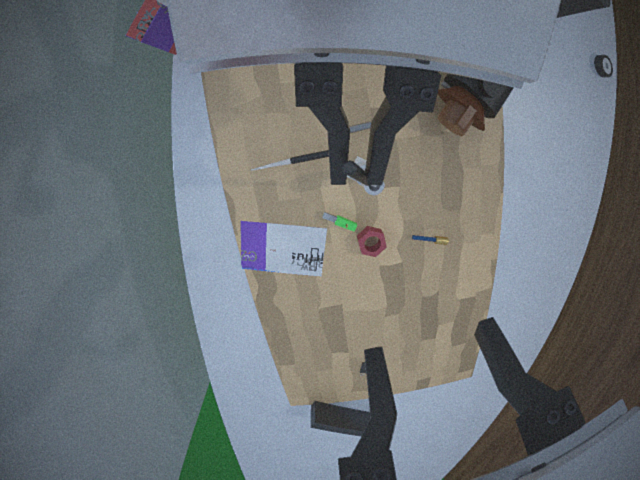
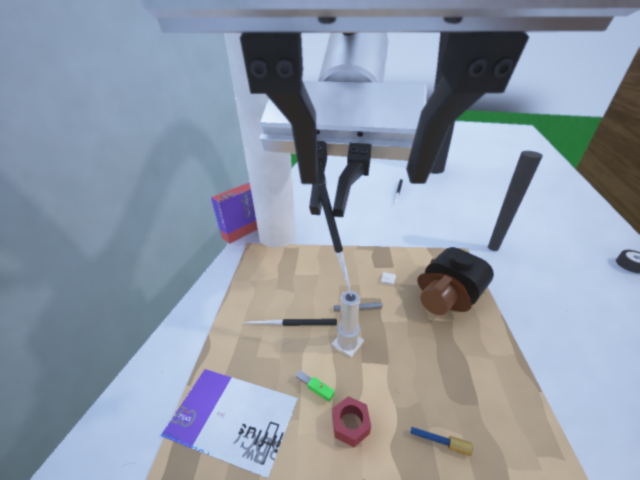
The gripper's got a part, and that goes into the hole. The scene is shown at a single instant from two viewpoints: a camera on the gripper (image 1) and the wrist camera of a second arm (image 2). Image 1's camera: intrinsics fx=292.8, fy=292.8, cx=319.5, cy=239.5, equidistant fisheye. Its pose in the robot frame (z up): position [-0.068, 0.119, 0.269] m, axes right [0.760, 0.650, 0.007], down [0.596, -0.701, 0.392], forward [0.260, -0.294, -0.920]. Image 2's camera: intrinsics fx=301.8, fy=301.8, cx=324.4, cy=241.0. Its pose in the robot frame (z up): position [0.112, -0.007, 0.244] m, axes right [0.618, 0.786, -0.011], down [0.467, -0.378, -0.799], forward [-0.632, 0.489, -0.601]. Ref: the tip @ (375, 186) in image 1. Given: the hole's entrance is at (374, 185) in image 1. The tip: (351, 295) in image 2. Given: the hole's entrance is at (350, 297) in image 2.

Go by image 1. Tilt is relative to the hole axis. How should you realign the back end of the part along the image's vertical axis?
Tilt it down

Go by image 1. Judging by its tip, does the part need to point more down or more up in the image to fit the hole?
up

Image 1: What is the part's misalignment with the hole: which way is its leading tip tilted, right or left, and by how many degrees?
Right, 18 degrees

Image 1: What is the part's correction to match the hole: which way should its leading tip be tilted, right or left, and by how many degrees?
Left, 18 degrees
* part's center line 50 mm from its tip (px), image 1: (364, 178)
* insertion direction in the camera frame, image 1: [-0.01, -0.39, 0.92]
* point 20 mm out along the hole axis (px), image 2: (351, 279)
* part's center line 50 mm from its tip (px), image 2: (335, 237)
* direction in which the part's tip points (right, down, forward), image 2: [0.26, 0.93, 0.27]
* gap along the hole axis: 2.0 mm
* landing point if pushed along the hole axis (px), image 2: (351, 297)
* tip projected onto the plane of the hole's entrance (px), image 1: (375, 185)
